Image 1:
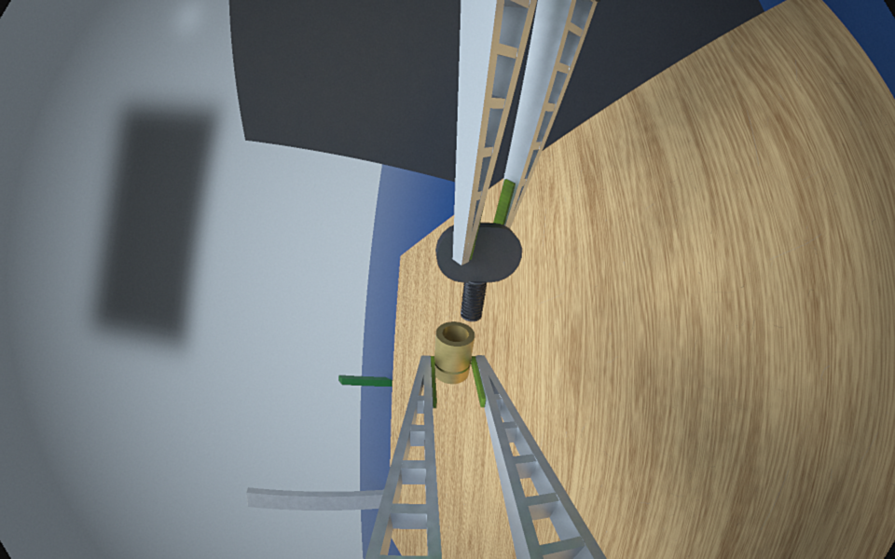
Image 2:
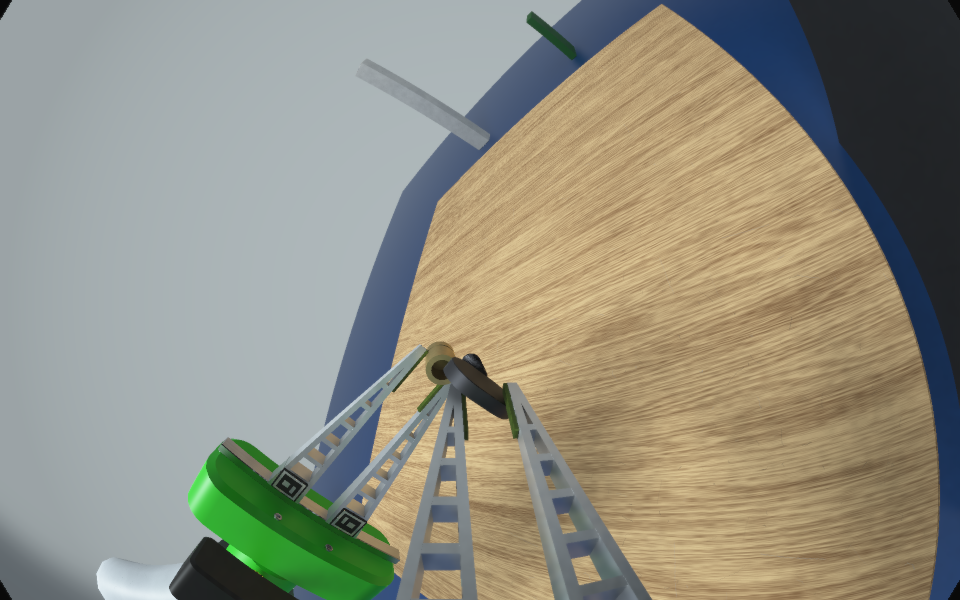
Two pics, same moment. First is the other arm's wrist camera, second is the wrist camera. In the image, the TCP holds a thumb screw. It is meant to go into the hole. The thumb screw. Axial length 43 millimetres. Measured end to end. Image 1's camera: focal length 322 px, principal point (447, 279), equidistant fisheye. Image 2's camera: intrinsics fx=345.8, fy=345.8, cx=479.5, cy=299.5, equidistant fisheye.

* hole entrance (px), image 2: (442, 370)
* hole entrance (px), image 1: (455, 333)
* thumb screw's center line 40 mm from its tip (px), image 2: (484, 397)
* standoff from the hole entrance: 0.2 mm
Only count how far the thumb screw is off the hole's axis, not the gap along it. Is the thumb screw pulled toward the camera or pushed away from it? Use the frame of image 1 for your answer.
pushed
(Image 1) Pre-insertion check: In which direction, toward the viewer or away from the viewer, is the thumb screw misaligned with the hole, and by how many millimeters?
Away from the viewer, 13.5 mm
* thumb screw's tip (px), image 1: (471, 315)
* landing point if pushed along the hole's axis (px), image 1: (471, 316)
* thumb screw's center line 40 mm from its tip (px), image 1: (481, 231)
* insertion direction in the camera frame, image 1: [-0.07, 0.87, 0.50]
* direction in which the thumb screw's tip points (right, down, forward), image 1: [-0.07, 0.87, 0.50]
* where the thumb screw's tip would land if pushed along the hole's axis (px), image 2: (470, 362)
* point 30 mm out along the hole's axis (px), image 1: (462, 269)
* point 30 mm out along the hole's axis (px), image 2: (446, 396)
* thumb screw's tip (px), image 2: (470, 362)
